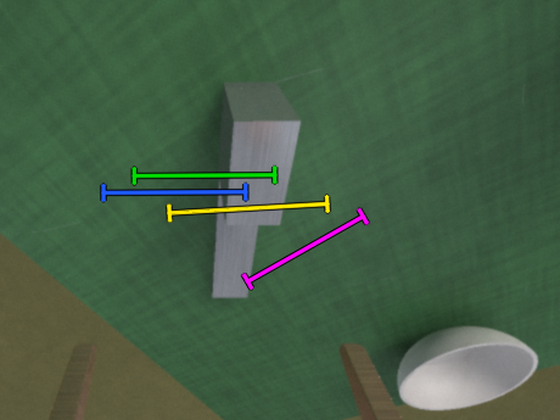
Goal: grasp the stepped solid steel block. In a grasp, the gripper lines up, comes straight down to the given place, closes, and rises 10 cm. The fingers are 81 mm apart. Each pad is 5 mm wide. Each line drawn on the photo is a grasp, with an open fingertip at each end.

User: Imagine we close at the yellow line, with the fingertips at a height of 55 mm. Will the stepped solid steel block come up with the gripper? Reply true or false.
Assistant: true
